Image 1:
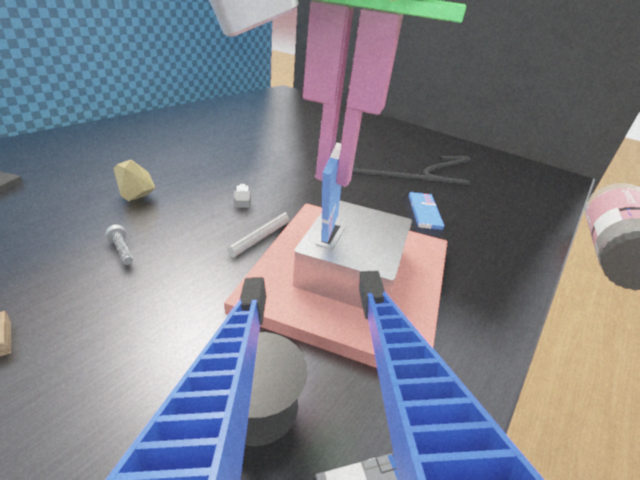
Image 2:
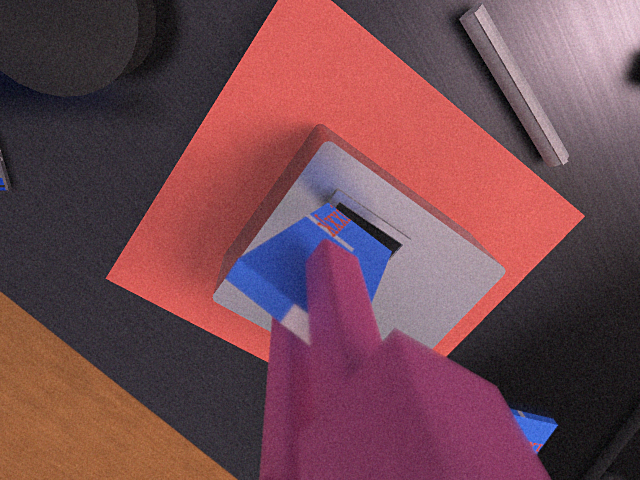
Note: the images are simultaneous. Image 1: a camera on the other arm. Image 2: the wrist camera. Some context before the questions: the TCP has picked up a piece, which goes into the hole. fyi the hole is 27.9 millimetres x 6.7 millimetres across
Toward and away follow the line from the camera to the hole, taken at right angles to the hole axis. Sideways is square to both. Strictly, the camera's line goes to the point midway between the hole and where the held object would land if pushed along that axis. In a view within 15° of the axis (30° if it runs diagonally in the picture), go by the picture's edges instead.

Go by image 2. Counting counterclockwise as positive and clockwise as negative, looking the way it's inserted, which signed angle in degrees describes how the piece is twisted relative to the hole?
2°
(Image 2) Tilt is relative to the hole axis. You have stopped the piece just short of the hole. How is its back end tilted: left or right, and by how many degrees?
Left, 13°
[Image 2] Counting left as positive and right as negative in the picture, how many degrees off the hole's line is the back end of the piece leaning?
13°
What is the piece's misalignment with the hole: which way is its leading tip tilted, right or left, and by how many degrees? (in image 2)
Right, 13 degrees
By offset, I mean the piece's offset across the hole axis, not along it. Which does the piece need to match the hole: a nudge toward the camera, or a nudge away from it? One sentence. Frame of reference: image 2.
It needs a nudge away from the camera.
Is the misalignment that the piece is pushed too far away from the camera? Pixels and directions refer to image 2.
No
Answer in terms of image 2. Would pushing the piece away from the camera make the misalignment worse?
No
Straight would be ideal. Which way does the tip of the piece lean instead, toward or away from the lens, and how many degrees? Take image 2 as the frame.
Away from the lens, 17°
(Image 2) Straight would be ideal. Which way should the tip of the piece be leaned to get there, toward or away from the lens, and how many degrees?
Toward the lens, 17°
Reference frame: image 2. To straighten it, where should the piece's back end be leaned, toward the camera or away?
It should be leaned away from the camera.
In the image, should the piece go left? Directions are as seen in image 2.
No
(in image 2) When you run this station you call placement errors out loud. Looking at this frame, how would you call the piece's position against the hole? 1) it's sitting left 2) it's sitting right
1
